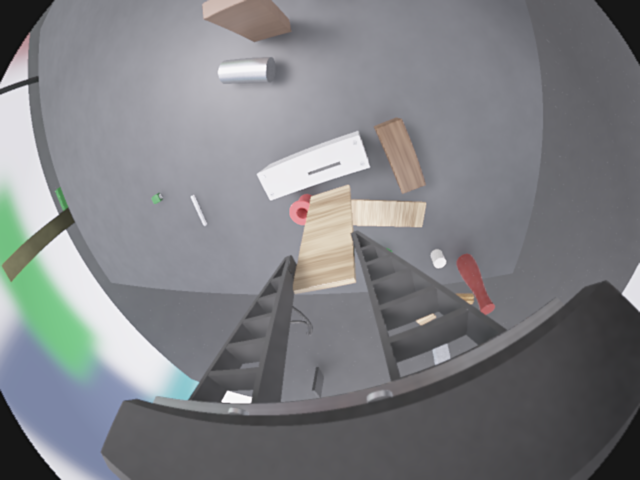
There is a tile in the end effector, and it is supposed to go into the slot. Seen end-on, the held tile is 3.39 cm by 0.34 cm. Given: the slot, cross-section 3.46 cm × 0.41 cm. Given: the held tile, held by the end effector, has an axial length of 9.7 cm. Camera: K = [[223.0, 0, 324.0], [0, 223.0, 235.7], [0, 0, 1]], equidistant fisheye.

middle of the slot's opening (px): x=324, y=168
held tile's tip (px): x=330, y=192
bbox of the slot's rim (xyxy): [307, 160, 341, 176]
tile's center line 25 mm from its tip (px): x=329, y=208
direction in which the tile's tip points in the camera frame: [0.06, -0.65, 0.76]
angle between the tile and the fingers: 16°
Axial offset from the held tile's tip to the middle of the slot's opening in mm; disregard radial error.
Unclear from this far: probably 27 to 50 mm. A closer look would help.
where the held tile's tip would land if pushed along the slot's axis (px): x=334, y=179
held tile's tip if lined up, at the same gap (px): x=318, y=179
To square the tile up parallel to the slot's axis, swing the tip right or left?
right
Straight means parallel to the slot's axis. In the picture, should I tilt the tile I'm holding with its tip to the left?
No
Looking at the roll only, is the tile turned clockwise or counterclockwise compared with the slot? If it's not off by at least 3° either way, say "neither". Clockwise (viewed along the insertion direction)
neither
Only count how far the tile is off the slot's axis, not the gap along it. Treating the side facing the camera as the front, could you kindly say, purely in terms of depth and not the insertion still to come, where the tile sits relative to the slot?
Behind it
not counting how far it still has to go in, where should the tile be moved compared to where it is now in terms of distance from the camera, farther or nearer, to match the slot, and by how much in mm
nearer, 6.5 mm
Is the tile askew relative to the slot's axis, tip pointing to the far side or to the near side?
near side
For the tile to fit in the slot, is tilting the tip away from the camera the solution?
Yes
